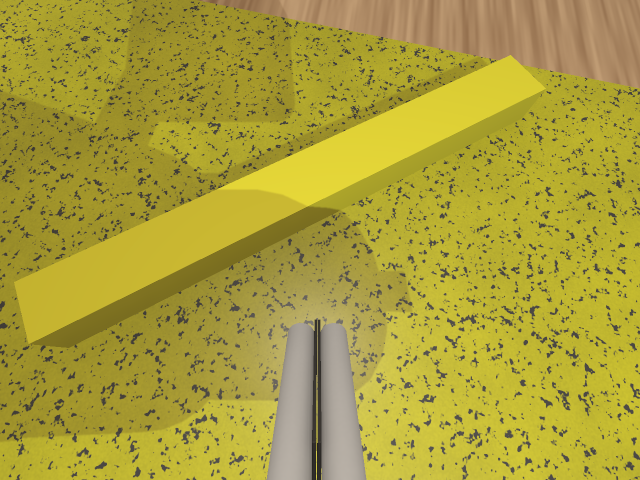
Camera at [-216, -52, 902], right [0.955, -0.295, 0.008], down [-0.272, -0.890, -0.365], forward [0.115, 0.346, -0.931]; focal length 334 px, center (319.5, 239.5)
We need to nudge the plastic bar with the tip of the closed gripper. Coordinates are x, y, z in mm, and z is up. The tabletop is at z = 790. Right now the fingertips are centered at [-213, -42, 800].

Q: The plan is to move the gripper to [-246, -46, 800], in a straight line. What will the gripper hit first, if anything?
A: Nothing
